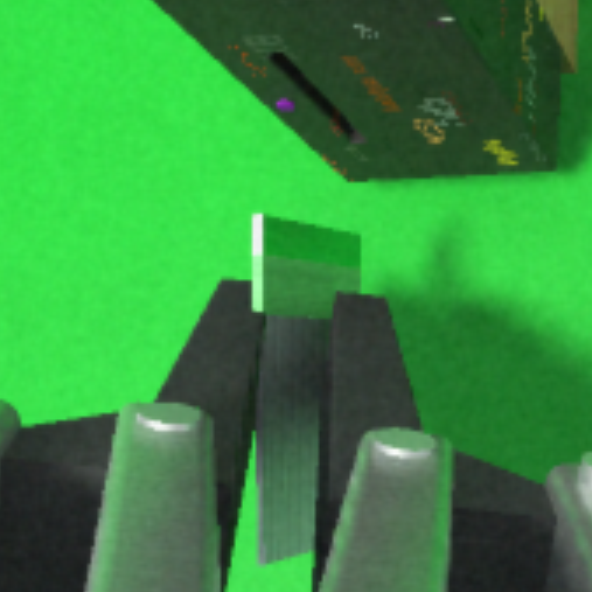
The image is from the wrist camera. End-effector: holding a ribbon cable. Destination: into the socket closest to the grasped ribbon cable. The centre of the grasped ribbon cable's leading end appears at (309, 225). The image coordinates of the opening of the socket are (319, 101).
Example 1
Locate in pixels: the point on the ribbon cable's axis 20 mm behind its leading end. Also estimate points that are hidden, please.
(311, 411)
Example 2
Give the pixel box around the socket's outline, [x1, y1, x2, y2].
[265, 53, 365, 142]
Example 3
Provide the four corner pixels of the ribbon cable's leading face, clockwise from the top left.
(251, 214), (262, 214), (360, 233), (350, 234)
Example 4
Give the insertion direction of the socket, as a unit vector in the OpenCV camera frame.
[0.07, -0.97, 0.22]
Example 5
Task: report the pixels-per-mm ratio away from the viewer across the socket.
3.4
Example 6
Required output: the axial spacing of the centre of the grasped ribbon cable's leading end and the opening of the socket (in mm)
14.1
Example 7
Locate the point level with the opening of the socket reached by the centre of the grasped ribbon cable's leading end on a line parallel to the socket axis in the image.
(319, 101)
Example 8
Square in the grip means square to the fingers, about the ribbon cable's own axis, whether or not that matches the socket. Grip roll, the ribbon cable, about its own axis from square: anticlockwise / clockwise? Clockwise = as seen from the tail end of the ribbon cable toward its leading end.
anticlockwise
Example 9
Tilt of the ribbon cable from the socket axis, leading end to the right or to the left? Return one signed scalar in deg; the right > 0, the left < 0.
-5
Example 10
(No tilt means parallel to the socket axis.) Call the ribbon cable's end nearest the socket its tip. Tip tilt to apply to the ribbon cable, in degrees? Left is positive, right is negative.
-5°
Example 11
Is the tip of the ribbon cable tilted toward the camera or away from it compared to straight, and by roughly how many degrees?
Toward the camera, 11°
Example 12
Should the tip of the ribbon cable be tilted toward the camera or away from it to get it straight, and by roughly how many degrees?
Away from the camera, 11°
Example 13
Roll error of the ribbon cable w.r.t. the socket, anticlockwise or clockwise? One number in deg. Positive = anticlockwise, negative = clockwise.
+3
